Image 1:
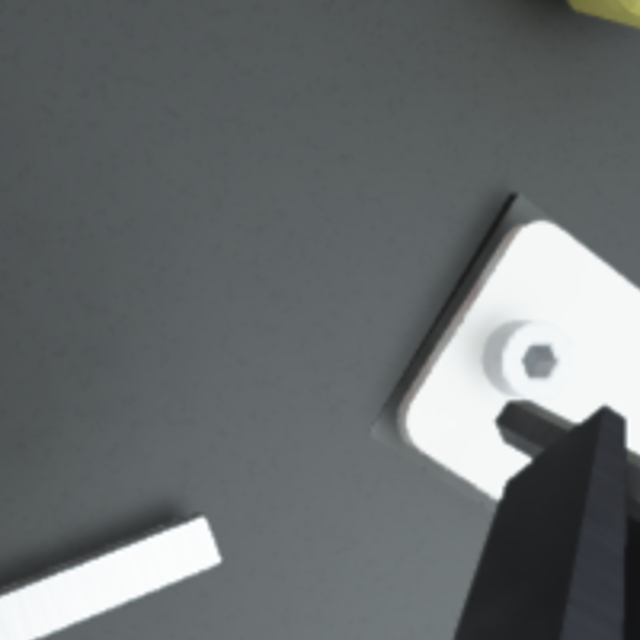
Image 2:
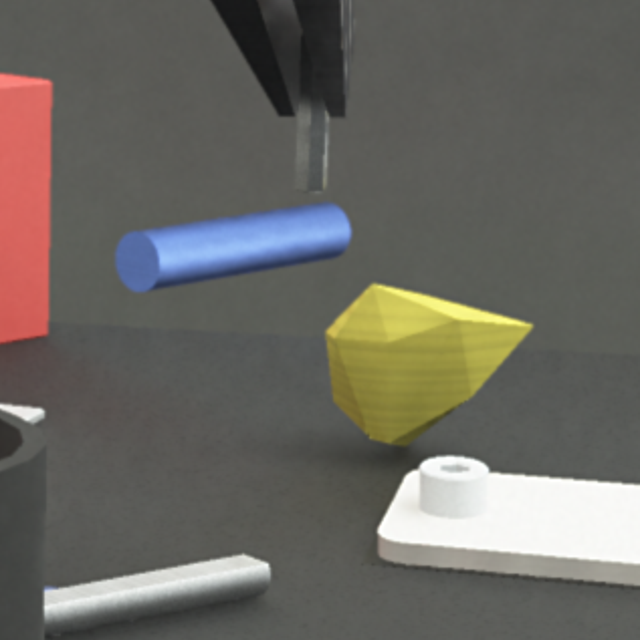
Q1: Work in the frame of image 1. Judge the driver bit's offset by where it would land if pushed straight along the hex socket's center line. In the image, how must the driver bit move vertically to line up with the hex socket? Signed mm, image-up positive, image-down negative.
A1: +8 mm

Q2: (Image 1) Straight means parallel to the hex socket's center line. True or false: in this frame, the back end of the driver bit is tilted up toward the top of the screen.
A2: False

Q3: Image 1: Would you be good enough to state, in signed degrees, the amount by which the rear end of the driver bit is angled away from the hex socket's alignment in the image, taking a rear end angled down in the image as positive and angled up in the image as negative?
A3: +8°

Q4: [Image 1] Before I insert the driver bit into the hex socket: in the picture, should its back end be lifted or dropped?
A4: Lifted

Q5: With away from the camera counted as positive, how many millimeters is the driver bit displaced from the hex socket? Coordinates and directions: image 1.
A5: -30 mm

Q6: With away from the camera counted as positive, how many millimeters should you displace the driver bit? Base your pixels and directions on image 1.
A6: 30 mm

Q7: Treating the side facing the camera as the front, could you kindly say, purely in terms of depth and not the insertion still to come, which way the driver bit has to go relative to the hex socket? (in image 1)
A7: Toward the back
